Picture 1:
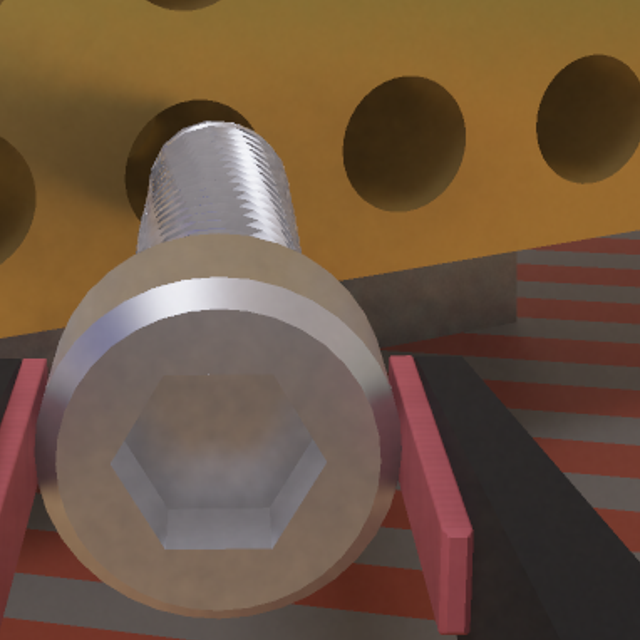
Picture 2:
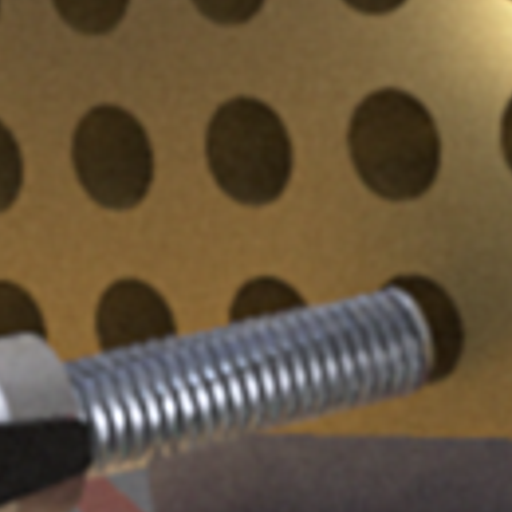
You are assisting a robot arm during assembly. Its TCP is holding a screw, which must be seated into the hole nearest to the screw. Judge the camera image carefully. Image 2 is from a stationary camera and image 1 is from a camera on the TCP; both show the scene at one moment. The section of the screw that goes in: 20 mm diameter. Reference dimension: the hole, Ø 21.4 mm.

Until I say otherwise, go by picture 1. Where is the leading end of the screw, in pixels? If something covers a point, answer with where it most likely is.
(218, 186)

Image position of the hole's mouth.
(195, 172)

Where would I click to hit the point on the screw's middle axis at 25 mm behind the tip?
(218, 240)

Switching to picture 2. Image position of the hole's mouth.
(416, 329)

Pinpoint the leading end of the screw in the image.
(404, 341)

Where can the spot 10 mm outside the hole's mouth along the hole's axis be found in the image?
(383, 341)

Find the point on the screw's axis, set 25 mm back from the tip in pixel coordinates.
(284, 369)

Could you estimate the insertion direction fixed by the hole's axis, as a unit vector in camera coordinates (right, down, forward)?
[0.50, -0.17, 0.85]

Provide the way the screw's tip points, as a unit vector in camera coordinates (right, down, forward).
[0.77, -0.18, 0.61]

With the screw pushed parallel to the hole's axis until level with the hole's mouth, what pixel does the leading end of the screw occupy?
(422, 335)

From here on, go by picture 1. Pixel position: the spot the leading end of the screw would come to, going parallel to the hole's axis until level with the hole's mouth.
(204, 177)

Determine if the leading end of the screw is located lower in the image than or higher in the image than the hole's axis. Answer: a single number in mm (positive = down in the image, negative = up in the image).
0.9

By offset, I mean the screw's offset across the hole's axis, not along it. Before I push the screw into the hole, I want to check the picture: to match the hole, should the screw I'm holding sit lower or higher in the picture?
higher

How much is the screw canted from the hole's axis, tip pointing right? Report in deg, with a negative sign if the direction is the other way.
21

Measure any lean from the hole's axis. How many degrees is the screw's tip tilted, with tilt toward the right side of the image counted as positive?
21°

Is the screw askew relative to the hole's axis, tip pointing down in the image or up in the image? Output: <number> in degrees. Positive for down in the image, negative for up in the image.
-1

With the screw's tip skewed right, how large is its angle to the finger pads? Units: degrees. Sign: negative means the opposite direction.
0

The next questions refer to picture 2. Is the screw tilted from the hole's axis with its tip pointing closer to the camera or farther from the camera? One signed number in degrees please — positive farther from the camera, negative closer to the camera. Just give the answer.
-20

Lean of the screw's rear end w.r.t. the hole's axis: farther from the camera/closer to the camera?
farther
